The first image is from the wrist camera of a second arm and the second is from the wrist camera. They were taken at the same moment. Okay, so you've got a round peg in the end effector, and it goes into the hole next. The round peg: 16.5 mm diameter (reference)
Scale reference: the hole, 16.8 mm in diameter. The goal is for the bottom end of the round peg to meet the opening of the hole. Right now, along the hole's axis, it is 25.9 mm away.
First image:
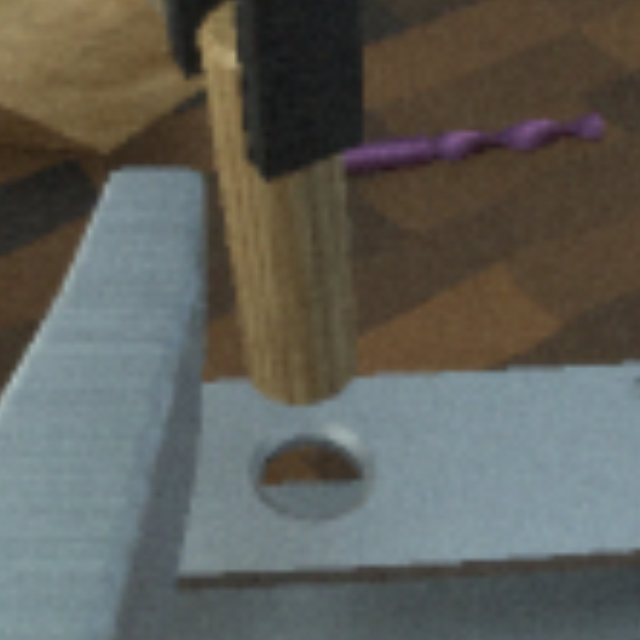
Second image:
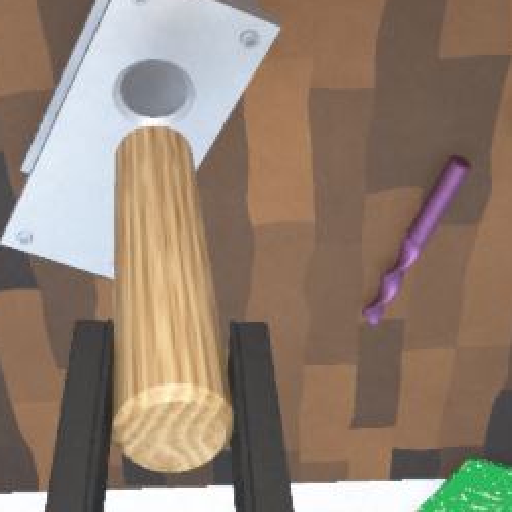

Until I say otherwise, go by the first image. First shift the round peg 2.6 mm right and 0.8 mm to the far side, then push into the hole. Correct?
Not yet. Swing the round peg's back end 7° right, pivoting on its tip. Then make that move, and guide it straight in.
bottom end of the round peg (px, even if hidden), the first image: [303, 370]
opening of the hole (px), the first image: [312, 470]
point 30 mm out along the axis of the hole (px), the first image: [322, 349]
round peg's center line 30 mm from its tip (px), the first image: [287, 225]
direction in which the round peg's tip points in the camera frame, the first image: [0.10, 0.74, 0.66]
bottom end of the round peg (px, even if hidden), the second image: [153, 154]
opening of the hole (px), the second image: [153, 94]
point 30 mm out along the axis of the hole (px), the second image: [149, 177]
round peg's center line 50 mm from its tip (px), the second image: [167, 346]
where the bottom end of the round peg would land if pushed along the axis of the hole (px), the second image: [156, 85]
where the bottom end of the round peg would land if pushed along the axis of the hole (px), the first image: [296, 472]
